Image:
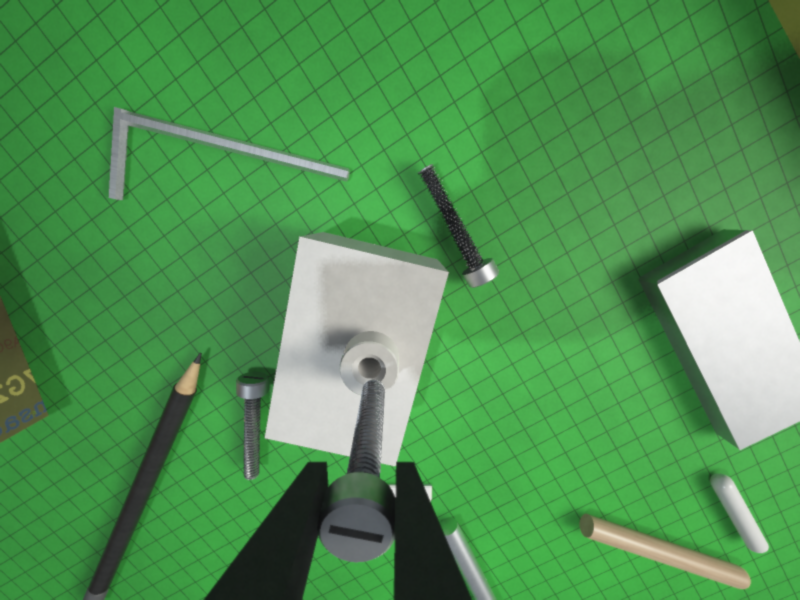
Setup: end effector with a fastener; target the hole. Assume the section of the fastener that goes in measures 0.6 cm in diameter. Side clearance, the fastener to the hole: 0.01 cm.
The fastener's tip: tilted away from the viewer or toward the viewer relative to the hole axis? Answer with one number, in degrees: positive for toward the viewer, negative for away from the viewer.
1
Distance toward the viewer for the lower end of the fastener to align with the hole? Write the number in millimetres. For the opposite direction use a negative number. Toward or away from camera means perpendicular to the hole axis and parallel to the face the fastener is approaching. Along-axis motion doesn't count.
3.3
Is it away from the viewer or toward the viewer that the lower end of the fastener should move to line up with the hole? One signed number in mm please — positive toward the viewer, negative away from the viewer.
3.3
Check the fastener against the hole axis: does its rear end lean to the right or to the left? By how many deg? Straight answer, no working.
1 deg right
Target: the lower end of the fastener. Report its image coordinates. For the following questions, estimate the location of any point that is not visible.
(373, 389)
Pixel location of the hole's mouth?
(369, 370)
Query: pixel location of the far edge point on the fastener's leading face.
(372, 399)
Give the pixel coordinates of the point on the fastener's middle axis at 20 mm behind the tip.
(367, 437)
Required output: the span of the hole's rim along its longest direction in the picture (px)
23
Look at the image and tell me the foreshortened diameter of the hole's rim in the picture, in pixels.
21
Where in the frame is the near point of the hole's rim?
(370, 359)
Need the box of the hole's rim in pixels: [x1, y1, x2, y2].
[357, 359, 380, 380]
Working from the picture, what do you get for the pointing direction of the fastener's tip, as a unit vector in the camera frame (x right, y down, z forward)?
[0.00, -0.24, 0.97]
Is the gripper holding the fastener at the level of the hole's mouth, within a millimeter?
no
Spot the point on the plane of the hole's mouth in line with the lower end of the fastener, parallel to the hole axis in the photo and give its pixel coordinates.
(374, 382)
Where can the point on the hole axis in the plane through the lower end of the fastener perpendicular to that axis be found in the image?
(367, 376)
